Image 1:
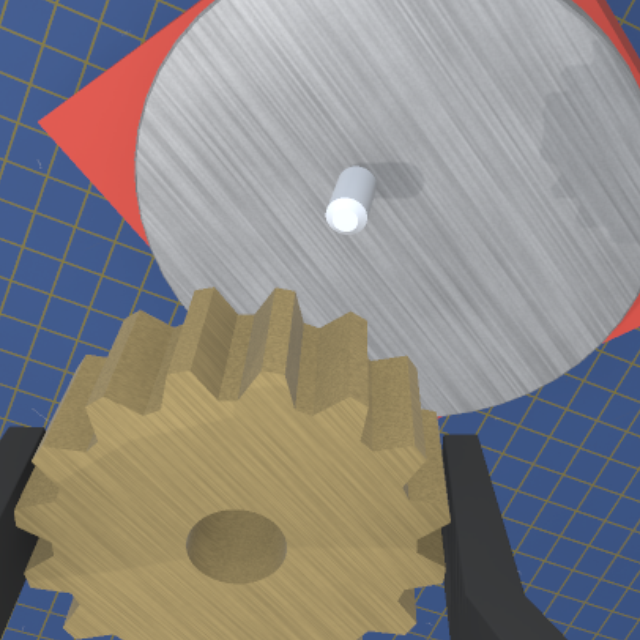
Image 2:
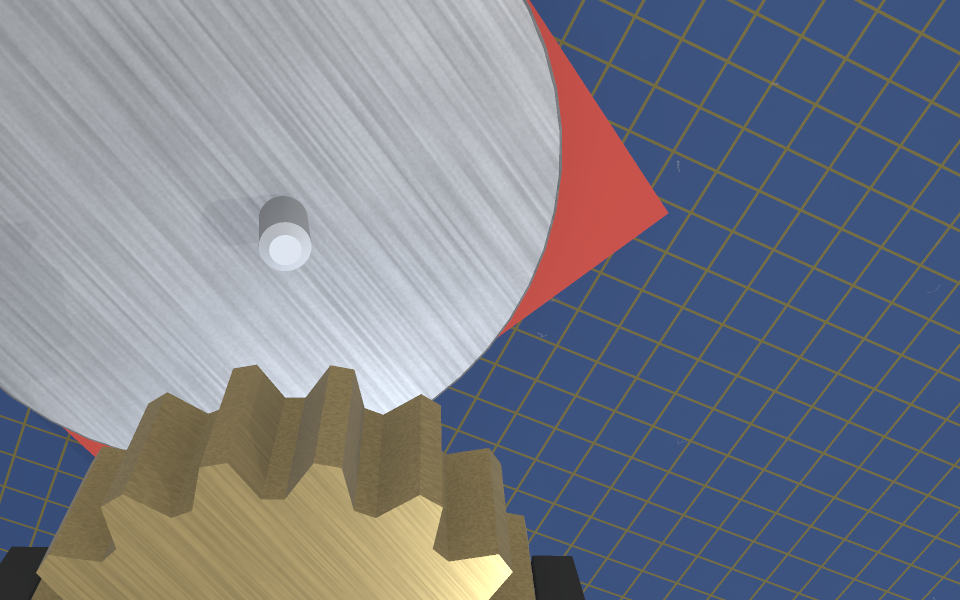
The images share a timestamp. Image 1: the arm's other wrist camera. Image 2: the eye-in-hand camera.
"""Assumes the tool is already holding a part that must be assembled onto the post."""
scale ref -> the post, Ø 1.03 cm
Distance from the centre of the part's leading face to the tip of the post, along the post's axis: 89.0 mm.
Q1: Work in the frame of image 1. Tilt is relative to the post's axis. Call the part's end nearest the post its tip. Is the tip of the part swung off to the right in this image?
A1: No.
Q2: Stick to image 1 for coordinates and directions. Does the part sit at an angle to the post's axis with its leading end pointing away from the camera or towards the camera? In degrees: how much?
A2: Away, 6°
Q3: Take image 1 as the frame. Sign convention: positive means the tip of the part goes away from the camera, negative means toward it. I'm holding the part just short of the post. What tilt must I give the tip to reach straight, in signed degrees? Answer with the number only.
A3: -6
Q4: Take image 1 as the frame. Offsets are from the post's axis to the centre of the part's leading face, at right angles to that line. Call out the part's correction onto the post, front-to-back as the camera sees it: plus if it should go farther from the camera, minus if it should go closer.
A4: +9 mm
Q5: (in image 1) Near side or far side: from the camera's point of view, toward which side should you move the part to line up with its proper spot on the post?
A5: Far side
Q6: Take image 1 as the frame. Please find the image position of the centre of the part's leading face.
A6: [252, 448]
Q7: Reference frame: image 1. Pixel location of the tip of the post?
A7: [345, 220]
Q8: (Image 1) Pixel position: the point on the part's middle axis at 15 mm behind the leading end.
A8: [240, 522]
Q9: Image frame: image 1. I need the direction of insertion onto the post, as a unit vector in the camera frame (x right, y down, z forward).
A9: [0.10, -0.48, 0.87]
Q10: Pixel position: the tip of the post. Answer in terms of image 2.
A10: [285, 250]
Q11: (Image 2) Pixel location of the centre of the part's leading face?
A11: [303, 560]
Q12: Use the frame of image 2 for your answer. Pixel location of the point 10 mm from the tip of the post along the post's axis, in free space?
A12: [286, 267]
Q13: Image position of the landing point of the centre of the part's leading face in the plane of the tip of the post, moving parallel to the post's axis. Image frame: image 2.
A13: [286, 294]
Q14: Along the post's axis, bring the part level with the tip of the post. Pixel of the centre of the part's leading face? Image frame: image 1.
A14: [346, 185]
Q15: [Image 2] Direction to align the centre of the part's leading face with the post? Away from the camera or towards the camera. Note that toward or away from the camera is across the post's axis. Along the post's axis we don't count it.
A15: Towards
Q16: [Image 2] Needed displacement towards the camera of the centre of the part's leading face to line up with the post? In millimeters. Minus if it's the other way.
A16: 9
